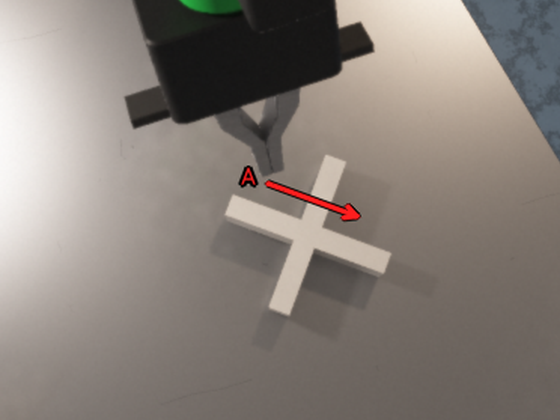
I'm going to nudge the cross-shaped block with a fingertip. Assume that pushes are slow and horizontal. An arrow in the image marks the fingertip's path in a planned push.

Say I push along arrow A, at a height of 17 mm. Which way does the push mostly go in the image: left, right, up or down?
right

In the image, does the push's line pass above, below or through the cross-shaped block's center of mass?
Above it

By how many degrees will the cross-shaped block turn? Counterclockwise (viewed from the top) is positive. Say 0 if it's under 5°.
-37
